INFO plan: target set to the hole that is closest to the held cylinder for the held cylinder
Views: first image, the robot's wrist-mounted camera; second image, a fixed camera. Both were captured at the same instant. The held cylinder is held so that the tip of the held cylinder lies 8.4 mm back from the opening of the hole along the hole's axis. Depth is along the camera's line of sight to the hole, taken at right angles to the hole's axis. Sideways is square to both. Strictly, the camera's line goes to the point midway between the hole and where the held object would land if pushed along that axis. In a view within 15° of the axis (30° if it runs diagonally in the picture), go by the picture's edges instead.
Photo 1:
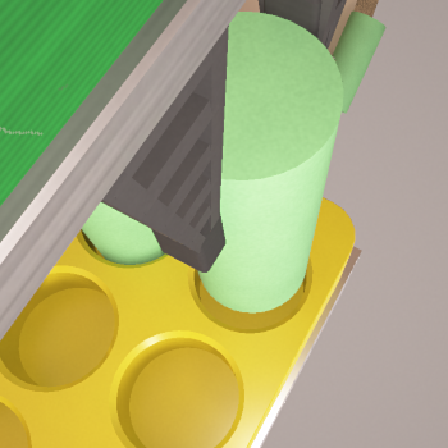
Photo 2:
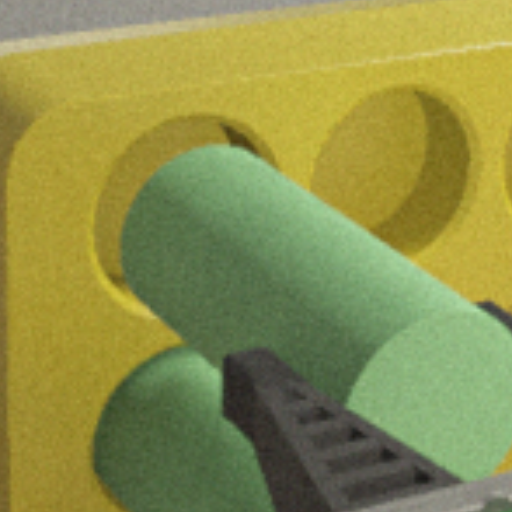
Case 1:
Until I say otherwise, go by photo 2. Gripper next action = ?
It's lined up and straight, so guide it straight in.
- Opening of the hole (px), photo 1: (250, 272)
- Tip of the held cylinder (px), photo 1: (252, 259)
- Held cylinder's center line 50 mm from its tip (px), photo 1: (246, 169)
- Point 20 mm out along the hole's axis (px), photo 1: (248, 247)
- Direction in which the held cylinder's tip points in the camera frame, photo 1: [-0.01, 0.32, 0.95]
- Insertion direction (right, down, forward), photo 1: [-0.01, 0.32, 0.95]
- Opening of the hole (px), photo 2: (188, 218)
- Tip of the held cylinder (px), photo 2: (204, 234)
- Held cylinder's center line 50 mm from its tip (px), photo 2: (352, 349)
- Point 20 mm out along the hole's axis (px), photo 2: (241, 259)
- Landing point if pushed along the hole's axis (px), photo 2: (183, 217)
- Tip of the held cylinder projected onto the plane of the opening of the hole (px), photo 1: (252, 269)
